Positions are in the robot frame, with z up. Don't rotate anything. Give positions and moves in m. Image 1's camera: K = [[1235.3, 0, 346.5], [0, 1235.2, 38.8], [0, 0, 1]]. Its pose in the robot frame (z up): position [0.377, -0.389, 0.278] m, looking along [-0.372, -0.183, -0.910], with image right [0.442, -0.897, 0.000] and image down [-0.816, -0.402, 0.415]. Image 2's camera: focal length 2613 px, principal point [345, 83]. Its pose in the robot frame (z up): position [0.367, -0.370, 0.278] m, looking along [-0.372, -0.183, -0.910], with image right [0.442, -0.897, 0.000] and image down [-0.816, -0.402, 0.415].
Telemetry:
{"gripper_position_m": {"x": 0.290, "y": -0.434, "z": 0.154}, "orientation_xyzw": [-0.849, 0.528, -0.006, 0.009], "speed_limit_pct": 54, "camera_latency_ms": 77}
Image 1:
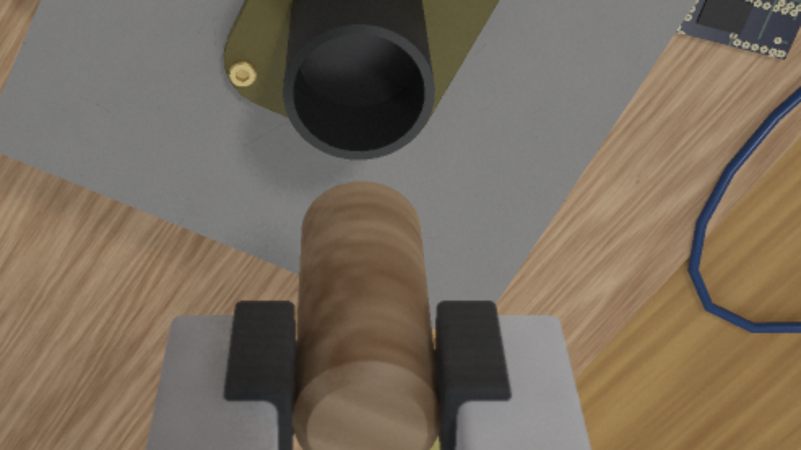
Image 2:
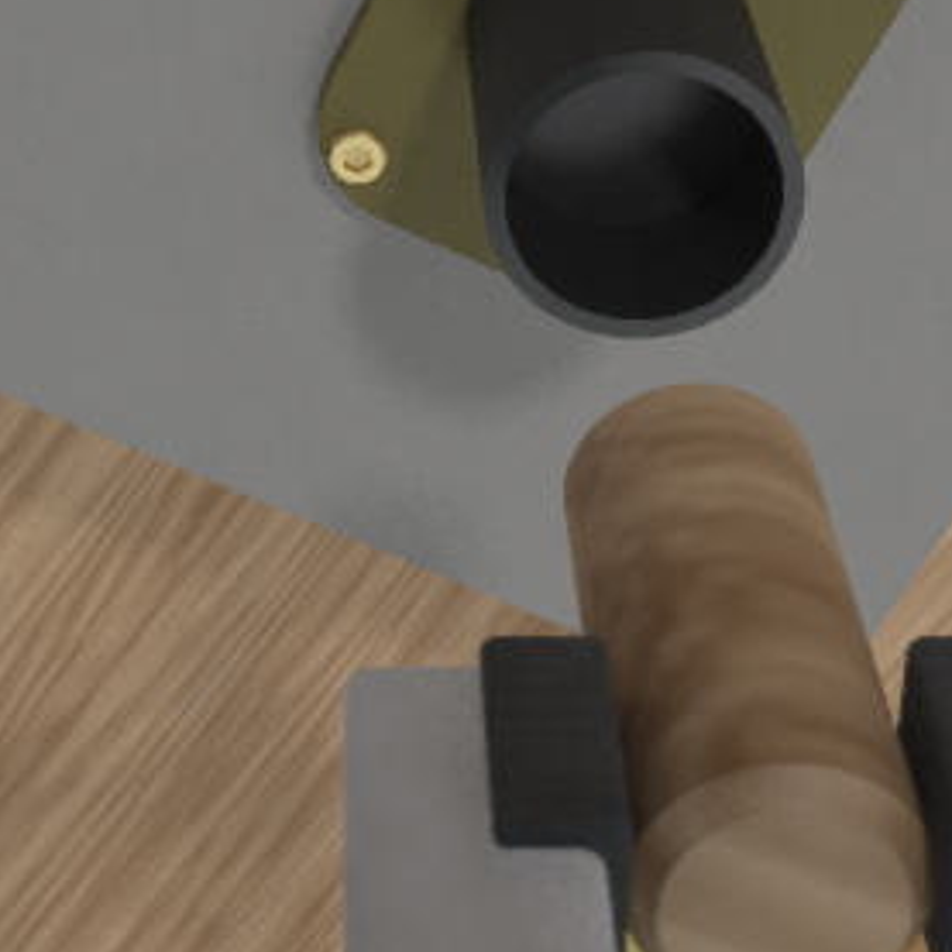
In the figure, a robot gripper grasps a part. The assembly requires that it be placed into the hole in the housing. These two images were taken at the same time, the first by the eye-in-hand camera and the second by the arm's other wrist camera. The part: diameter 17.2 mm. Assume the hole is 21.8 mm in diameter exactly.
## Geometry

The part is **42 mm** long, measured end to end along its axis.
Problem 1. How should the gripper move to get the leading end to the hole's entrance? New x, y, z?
{"x": 0.295, "y": -0.431, "z": 0.124}
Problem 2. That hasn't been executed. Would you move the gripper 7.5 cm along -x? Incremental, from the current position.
{"x": -0.075, "y": 0.000, "z": 0.000}
